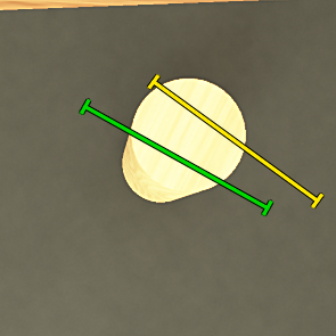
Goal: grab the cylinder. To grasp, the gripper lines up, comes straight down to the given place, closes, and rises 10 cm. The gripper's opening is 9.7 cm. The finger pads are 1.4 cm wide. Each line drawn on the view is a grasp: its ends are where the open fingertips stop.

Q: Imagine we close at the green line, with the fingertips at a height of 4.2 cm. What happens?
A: It's held firmly, and lifts cleanly.
